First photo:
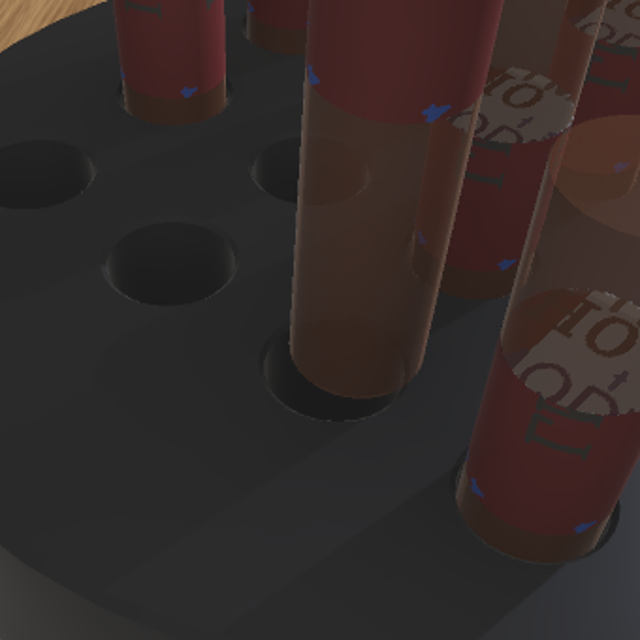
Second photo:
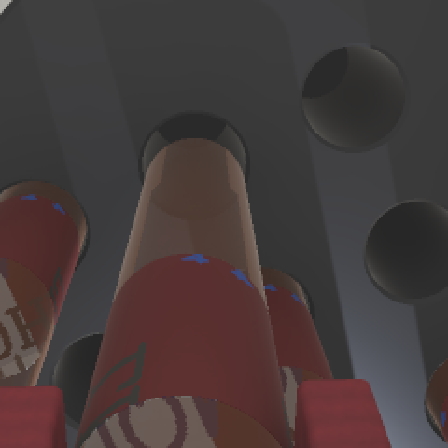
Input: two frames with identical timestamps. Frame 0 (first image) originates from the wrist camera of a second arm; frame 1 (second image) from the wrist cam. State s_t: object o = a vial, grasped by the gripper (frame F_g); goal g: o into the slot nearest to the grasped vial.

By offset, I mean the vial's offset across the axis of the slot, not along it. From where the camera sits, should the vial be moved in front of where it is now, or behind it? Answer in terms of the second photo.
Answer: in front
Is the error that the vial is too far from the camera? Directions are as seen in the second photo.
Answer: Yes
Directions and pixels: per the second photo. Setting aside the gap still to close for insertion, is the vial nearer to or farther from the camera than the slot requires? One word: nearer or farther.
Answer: farther
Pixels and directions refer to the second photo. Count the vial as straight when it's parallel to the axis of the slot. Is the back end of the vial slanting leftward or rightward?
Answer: It slants leftward.
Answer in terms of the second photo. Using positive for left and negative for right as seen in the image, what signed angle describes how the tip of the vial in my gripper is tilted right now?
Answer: -2°
